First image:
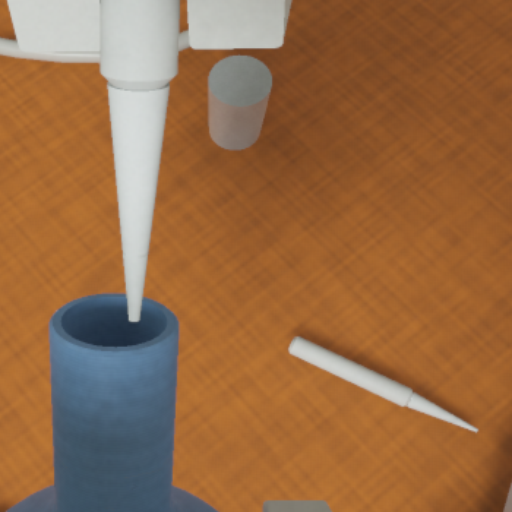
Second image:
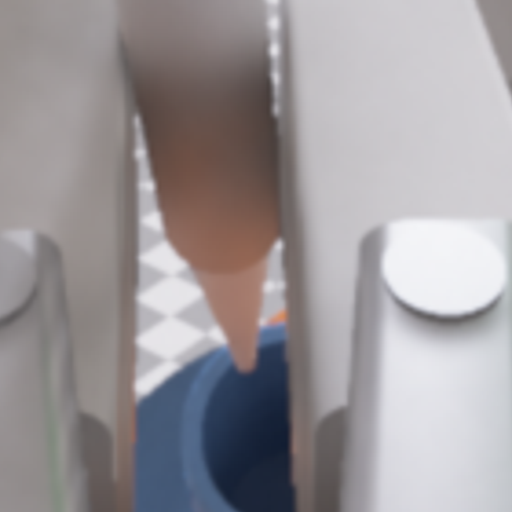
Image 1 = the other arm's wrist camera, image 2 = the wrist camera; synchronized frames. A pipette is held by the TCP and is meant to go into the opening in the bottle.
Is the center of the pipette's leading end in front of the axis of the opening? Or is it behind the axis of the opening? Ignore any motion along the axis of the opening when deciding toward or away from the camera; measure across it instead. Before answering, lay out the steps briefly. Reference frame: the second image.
The second image: tip at x=245, y=362, opening at x=292, y=433
The first image: tip at x=134, y=319, opening at x=114, y=320
Let g be the gap along the axis, d the offset away from the second image's camera, and s the offset to the right in the second image
s ≈ -2.3 mm
In the second image it looks 4.4 mm out along the axis: 0.28 g + 0.96 d + 0.03 s = 4.4
In the first image it looks 0.1 mm out along the axis: 0.88 g - 0.47 d + 0.03 s = 0.1
Solving: g = 2.3 mm, d = 4.0 mm
Answer: behind
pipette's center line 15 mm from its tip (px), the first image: x=136, y=179
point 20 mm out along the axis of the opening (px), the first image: x=115, y=138
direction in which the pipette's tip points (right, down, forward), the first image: [0.00, 0.87, 0.49]
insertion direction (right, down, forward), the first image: [0.00, 0.87, 0.49]
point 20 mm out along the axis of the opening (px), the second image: x=280, y=325
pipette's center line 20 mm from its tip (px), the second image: x=227, y=245
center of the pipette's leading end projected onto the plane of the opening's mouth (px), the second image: x=247, y=374
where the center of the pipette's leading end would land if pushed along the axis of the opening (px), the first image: x=133, y=339
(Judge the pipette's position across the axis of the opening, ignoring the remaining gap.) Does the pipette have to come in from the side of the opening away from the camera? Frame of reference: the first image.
No
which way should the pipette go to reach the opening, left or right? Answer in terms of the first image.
left
